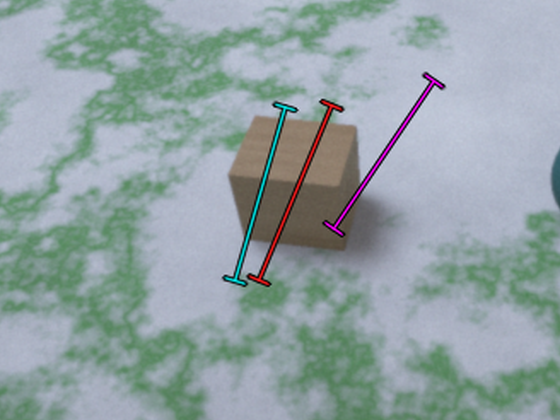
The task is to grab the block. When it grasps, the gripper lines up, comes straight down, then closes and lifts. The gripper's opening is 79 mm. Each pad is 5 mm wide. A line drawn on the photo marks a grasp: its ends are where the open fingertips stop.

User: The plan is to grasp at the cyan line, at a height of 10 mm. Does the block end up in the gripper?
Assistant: Yes.
